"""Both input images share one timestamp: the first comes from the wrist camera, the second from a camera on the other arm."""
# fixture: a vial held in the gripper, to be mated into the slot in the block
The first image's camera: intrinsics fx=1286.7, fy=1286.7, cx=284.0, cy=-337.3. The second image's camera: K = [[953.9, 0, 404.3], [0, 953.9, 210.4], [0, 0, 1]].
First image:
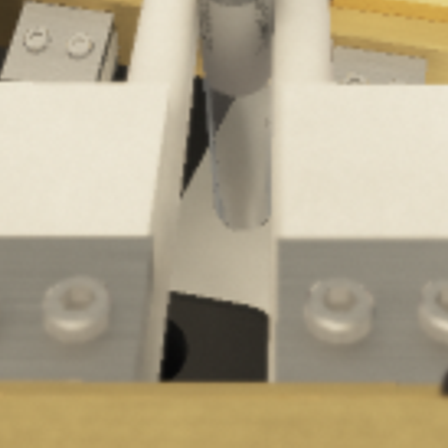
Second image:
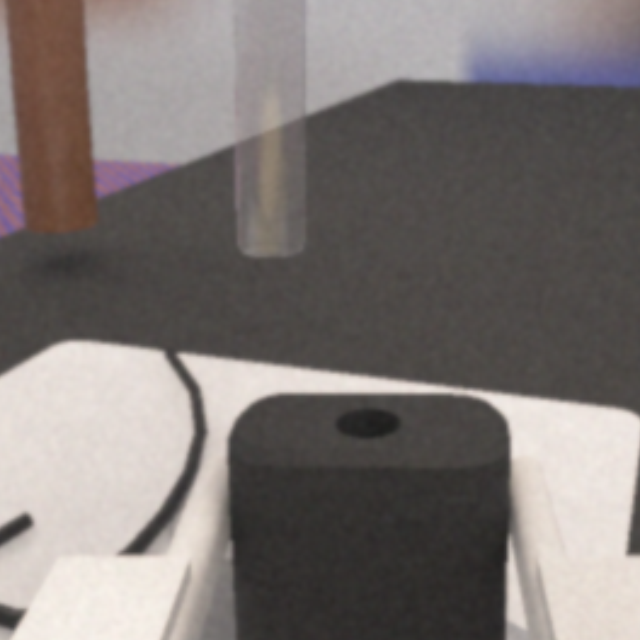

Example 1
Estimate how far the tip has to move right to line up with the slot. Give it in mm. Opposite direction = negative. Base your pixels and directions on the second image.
+12.3
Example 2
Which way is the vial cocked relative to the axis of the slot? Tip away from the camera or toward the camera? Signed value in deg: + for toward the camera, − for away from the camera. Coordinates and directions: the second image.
+1
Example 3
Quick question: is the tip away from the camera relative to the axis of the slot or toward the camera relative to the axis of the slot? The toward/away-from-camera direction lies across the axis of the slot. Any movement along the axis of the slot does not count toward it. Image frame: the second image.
Toward
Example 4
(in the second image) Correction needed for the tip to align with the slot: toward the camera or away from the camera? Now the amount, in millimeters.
Away, 10.1 mm
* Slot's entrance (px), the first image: (155, 350)
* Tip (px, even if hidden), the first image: (244, 203)
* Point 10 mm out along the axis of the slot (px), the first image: (152, 325)
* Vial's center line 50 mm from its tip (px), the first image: (236, 16)
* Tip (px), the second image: (271, 249)
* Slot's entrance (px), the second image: (368, 423)
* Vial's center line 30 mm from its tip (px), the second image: (269, 3)
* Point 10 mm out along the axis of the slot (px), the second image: (367, 358)
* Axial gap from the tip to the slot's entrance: 29.1 mm
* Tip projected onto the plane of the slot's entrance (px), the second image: (278, 461)
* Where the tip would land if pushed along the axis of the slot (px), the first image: (243, 286)
